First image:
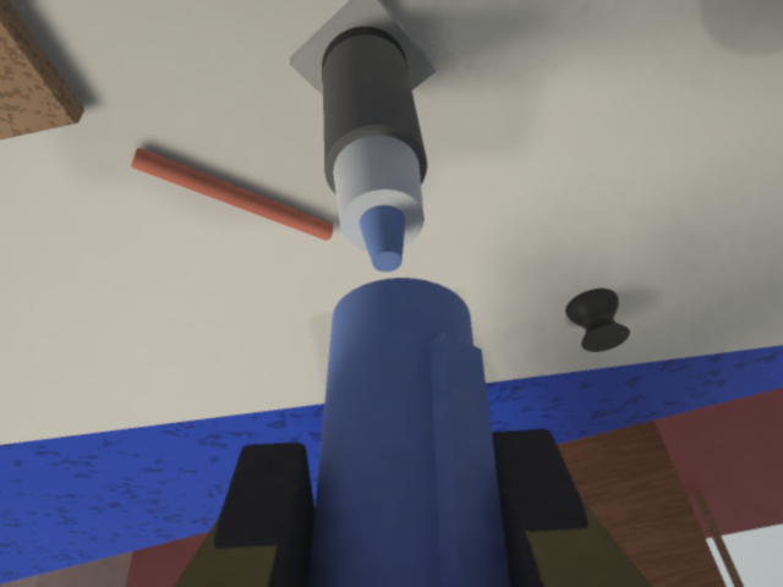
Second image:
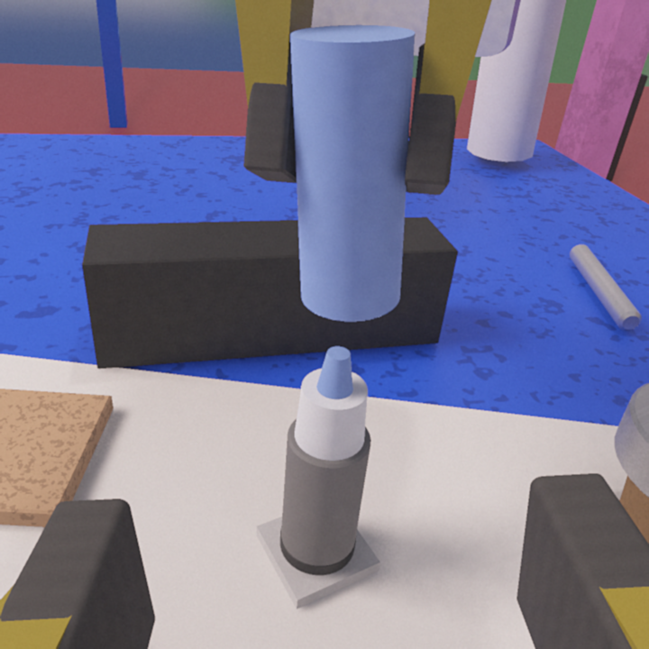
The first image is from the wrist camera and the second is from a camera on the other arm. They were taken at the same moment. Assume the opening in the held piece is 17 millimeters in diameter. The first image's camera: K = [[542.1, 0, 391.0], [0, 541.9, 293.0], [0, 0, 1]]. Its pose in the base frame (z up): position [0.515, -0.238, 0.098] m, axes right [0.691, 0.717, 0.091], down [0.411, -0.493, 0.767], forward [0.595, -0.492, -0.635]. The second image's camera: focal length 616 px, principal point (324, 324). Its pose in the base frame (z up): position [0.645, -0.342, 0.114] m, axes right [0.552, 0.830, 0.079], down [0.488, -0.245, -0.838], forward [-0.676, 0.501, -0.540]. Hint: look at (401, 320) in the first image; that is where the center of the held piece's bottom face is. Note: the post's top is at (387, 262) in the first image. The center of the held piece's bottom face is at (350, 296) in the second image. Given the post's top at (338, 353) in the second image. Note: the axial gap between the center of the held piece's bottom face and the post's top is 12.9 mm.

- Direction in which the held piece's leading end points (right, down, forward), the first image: [0.00, -0.78, 0.63]
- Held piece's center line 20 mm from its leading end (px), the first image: (402, 459)
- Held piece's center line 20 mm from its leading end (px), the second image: (351, 198)
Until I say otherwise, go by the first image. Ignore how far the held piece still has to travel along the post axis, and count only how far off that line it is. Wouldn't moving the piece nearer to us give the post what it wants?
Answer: No
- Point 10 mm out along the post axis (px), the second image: (343, 311)
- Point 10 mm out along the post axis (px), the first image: (393, 312)
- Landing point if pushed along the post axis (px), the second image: (344, 349)
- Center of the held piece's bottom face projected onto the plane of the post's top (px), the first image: (392, 254)
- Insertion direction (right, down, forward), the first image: [-0.09, -0.77, 0.64]
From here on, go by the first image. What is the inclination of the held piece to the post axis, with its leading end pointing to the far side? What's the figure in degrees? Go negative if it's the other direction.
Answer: 0
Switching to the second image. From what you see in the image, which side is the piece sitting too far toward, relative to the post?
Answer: The right
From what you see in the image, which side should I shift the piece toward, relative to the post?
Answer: The left
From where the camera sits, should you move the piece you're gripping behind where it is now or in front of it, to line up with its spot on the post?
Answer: In front
